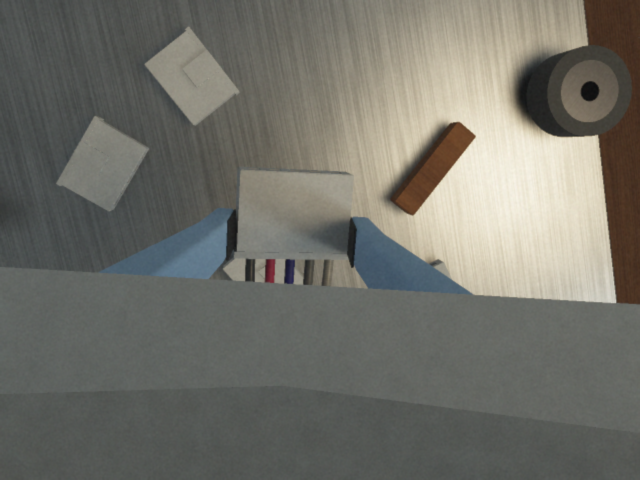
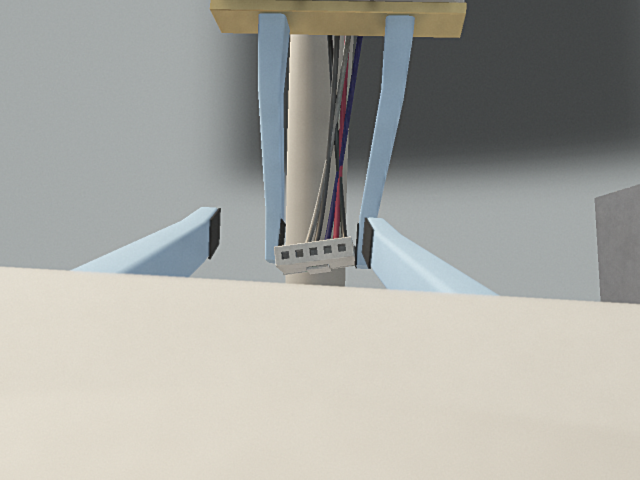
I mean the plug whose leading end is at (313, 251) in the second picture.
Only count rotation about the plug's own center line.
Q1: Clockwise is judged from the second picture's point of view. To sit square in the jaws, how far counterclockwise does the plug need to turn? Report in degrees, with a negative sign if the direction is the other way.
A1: -11
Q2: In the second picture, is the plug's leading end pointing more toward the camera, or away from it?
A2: Toward
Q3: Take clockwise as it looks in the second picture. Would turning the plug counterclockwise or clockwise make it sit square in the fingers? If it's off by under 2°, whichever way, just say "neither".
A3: Clockwise
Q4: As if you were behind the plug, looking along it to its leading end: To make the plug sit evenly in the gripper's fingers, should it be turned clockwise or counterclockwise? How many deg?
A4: 11° counterclockwise
